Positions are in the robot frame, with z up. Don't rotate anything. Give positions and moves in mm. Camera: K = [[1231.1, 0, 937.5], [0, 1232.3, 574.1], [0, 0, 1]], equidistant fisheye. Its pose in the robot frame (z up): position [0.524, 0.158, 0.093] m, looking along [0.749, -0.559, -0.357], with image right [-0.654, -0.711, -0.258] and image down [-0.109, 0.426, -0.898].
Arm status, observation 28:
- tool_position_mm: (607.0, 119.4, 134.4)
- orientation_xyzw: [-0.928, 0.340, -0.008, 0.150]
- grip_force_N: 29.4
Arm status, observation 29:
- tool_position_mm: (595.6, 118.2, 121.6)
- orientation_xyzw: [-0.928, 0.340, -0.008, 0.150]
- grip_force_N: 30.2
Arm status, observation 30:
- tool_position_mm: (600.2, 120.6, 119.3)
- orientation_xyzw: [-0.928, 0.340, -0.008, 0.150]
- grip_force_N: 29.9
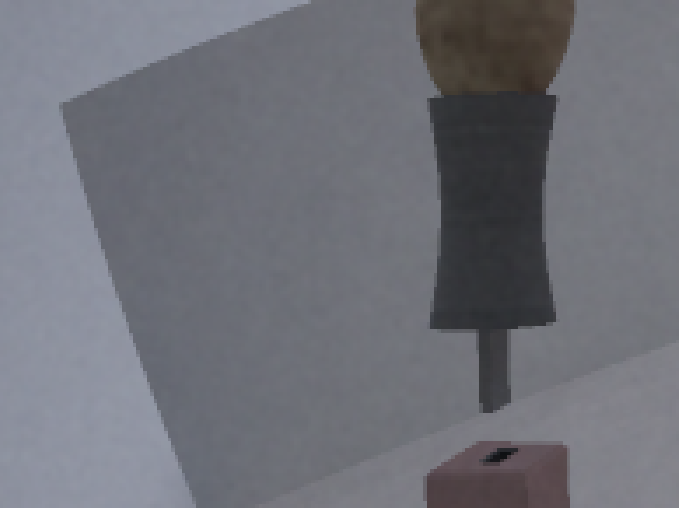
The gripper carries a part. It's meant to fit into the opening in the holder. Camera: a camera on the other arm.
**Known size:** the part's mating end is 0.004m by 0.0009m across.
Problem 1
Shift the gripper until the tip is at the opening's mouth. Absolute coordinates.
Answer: (600.6, 121.4, 116.1)

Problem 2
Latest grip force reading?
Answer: 29.9 N
